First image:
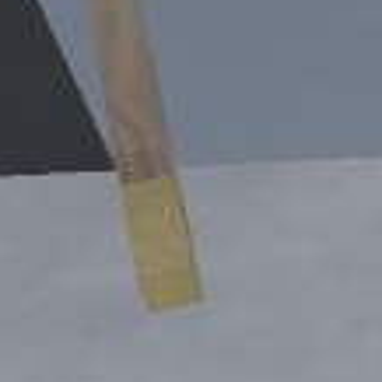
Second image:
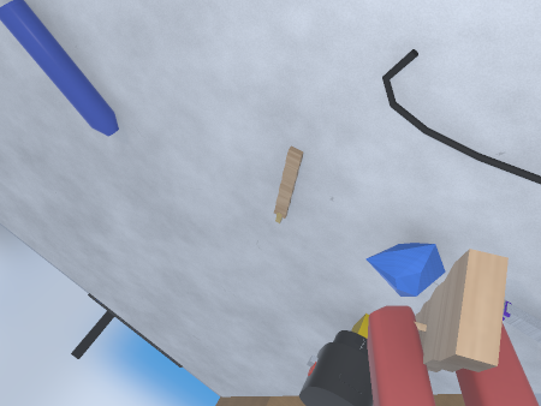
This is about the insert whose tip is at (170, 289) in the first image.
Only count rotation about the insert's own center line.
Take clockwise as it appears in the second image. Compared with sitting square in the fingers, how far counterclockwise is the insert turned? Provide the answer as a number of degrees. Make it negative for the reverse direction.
-15
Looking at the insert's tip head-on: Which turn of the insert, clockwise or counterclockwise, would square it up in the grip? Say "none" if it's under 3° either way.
Clockwise
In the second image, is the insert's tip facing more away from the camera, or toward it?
Away
